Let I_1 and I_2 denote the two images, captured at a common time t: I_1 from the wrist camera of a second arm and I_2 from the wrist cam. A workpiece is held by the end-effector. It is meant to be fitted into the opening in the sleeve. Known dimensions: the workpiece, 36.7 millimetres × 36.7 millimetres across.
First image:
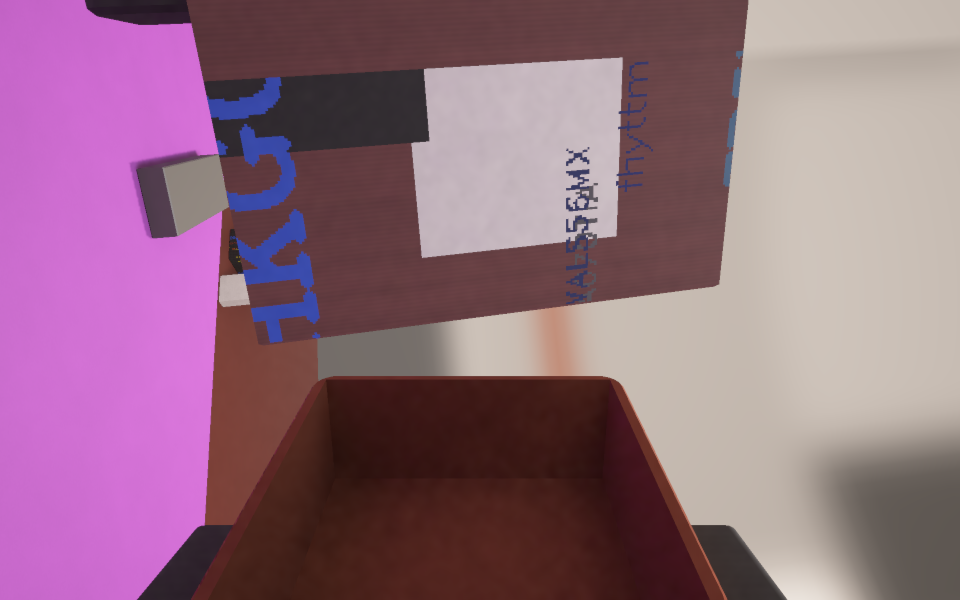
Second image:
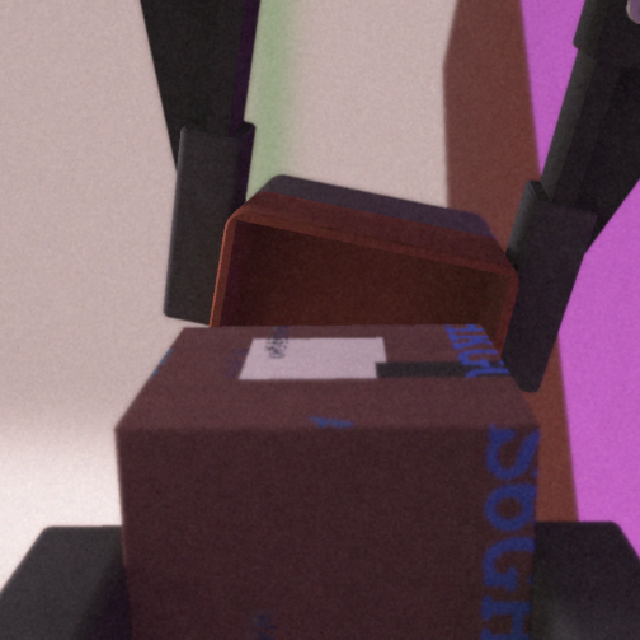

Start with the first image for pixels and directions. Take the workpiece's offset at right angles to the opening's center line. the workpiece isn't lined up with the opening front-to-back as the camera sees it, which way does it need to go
forward, toward the camera
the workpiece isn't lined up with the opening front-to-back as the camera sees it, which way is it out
back, away from the camera
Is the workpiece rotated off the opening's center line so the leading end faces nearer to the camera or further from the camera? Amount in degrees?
3 degrees further
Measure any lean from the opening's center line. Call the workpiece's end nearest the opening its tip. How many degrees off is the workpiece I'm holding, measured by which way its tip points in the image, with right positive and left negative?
3°
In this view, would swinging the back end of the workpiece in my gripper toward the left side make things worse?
Yes
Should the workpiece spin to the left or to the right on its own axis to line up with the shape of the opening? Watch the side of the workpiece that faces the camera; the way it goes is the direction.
left
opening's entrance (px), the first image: (464, 462)
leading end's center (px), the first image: (462, 249)
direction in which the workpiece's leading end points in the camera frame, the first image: [0.05, 0.93, 0.37]
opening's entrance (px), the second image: (346, 375)
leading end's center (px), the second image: (333, 461)
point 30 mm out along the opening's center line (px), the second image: (332, 471)
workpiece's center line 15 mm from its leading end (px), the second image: (332, 525)
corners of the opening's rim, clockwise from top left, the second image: (236, 219), (511, 276), (447, 518), (196, 466)
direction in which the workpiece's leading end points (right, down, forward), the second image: [0.00, -0.21, 0.98]
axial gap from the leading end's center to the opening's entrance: 25 mm
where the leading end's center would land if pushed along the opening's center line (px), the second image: (345, 382)
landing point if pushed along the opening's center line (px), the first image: (464, 456)
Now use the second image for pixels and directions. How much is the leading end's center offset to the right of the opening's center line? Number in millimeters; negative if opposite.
0
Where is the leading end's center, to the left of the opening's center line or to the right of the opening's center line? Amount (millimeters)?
0 mm
